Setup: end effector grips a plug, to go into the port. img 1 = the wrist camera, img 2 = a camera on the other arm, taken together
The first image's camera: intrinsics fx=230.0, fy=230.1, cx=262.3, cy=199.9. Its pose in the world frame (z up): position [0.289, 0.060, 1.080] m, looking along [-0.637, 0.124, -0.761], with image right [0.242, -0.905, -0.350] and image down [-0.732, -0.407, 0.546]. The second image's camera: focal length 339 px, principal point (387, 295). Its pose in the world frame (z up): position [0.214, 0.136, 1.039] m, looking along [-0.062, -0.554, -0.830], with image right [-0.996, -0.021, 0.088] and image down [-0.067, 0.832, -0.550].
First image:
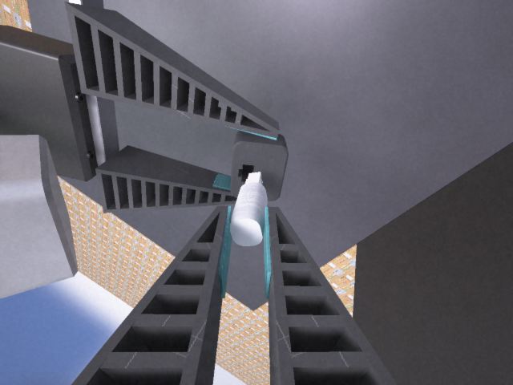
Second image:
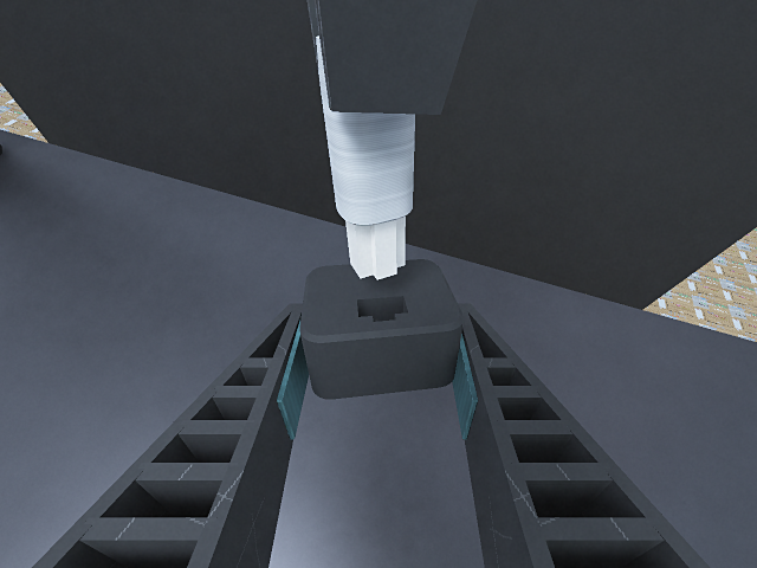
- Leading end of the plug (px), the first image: (256, 181)
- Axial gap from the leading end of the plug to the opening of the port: 8.4 mm
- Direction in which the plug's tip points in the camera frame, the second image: [0.02, 0.75, 0.66]
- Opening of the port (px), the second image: (381, 306)
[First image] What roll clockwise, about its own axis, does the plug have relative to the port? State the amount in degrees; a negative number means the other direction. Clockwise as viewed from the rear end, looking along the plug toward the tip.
-17
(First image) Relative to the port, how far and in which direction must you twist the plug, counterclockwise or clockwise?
Twist it 17° clockwise.
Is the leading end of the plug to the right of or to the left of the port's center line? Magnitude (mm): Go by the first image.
5.6 mm right
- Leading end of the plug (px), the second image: (377, 265)
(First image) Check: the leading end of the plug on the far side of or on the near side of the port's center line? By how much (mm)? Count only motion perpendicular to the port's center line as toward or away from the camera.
0.0 mm
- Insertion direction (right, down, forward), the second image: [0.01, 0.81, 0.59]
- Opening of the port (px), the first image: (247, 173)
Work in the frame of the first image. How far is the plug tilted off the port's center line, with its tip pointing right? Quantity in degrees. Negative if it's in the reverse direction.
5
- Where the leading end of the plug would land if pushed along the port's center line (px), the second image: (378, 293)
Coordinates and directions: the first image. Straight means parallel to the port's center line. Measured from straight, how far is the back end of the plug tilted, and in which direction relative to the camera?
2°, toward the camera
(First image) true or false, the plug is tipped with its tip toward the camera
false
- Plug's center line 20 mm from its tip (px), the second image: (373, 186)
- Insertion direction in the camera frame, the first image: [-0.01, -0.58, 0.81]
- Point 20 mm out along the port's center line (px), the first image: (246, 192)
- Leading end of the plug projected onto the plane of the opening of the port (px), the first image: (256, 174)
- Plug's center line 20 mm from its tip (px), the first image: (252, 200)
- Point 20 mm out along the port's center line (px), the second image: (380, 231)
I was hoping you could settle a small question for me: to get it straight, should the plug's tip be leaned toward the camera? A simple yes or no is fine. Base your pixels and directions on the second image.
Yes
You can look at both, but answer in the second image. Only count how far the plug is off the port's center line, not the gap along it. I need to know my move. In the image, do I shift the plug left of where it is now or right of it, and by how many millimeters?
Right of it, 0.8 mm
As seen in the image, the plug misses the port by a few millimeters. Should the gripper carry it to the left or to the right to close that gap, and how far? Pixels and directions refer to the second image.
To the right, 0.8 mm
